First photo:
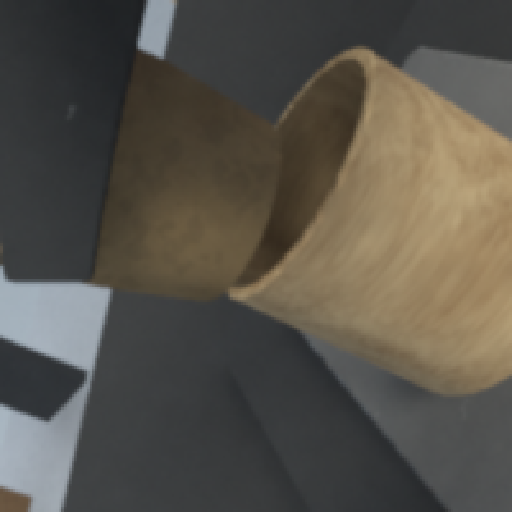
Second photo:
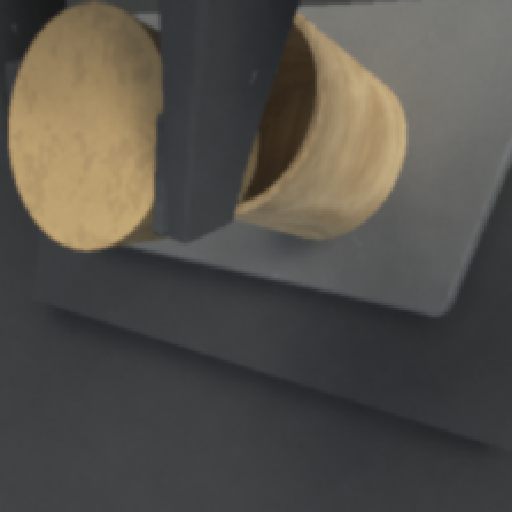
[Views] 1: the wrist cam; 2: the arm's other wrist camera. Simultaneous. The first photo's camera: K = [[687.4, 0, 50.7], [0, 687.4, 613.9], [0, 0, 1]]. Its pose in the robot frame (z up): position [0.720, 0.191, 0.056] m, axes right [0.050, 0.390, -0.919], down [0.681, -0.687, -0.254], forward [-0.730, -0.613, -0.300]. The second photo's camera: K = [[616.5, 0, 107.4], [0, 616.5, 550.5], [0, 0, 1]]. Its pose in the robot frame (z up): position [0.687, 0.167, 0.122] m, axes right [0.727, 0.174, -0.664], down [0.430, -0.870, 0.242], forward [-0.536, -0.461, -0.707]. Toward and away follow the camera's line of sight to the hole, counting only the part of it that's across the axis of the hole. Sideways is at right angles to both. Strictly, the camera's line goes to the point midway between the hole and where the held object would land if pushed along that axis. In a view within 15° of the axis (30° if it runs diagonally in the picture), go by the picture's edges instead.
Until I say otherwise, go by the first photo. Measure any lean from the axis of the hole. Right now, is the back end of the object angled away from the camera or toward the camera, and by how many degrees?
Toward the camera, 7 degrees

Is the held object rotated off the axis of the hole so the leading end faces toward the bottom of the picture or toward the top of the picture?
up

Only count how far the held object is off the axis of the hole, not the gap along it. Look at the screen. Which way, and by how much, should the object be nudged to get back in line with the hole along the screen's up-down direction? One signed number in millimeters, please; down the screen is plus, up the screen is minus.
-6.5 mm

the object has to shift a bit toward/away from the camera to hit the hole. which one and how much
toward, 5.1 mm

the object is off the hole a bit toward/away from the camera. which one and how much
away, 5.1 mm

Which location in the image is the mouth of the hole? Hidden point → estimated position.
(285, 181)

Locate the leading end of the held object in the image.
(229, 215)

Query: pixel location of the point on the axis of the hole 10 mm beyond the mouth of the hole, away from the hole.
(222, 146)

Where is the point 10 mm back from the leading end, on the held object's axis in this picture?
(167, 194)

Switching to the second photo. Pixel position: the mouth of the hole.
(239, 115)

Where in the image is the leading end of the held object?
(197, 155)

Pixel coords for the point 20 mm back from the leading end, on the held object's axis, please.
(134, 144)

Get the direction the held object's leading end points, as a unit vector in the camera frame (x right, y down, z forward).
[0.58, -0.38, 0.72]

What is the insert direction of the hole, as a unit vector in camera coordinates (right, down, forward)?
[0.66, -0.24, 0.71]

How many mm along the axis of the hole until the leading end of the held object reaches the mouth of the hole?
3.2 mm

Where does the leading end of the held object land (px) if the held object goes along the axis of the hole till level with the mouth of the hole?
(207, 159)

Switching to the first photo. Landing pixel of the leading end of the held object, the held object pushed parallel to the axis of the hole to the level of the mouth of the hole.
(247, 224)

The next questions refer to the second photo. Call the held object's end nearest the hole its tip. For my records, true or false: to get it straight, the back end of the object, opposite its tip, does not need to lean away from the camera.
False

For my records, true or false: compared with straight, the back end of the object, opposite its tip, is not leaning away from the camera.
True
